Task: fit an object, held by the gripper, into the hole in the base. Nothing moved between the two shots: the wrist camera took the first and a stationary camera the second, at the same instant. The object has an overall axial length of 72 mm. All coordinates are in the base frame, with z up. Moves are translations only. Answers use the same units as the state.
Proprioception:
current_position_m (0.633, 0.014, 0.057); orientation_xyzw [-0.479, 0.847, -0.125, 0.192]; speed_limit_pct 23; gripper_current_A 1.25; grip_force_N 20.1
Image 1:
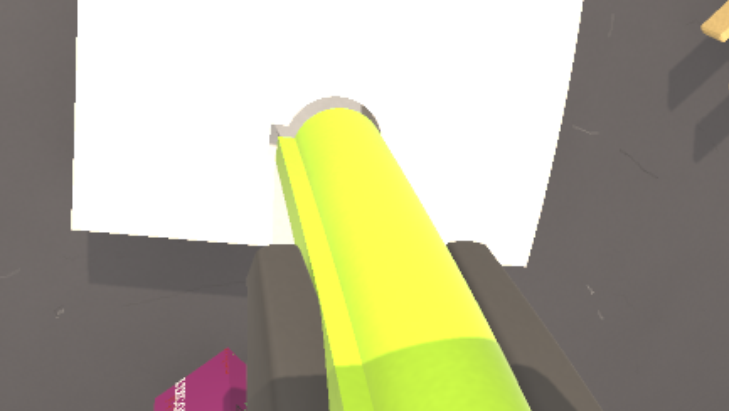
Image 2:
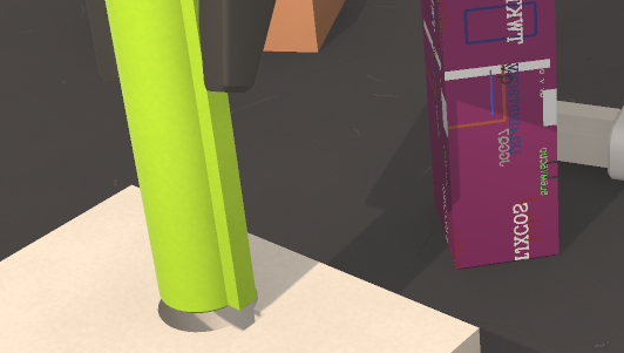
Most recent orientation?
[-0.479, 0.847, -0.125, 0.192]
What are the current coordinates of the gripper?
(0.633, 0.014, 0.057)
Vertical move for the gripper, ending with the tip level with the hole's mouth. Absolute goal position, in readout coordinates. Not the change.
(0.633, 0.014, 0.055)
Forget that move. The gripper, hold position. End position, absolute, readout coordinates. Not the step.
(0.633, 0.014, 0.057)
